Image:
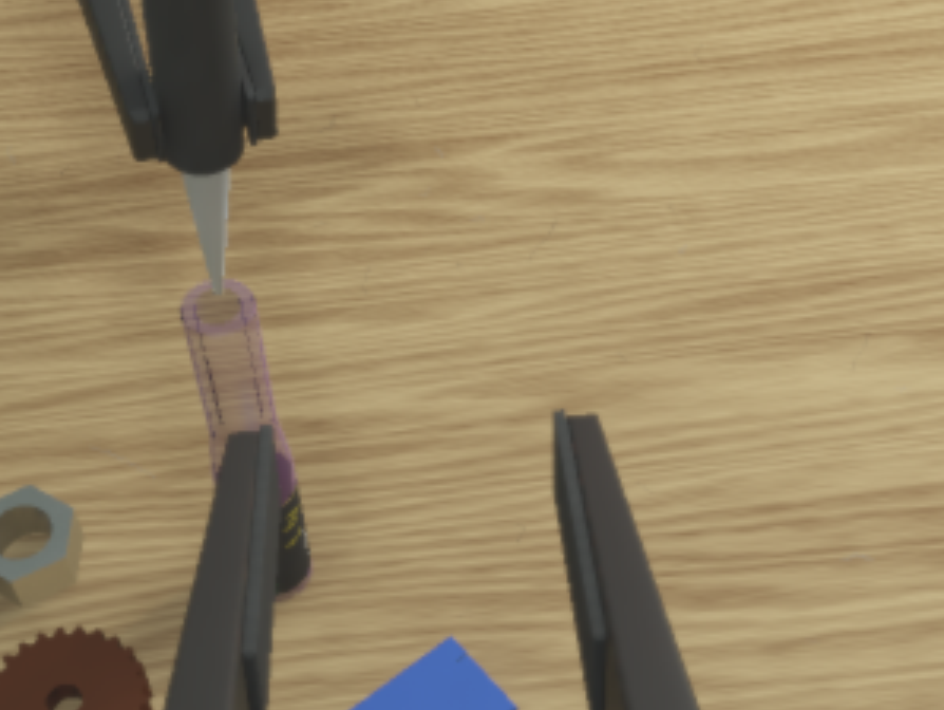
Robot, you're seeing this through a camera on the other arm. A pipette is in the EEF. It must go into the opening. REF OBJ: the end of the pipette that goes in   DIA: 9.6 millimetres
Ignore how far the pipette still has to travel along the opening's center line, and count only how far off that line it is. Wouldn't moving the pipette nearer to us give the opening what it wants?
No
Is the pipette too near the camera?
Yes
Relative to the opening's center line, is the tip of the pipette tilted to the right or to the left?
Left
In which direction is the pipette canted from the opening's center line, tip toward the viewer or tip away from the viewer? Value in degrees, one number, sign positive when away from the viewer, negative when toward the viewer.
1
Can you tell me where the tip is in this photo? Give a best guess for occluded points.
[218, 290]
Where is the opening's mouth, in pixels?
[217, 306]
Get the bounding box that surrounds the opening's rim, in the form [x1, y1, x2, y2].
[193, 287, 241, 325]
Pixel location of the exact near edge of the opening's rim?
[221, 324]
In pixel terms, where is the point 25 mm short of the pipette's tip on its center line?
[208, 202]
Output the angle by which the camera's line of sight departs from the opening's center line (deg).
40 degrees
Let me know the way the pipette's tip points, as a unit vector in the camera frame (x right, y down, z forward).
[-0.02, 0.57, 0.82]
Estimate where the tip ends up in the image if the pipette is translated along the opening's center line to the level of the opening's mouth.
[231, 354]
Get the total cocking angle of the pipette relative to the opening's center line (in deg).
4 degrees
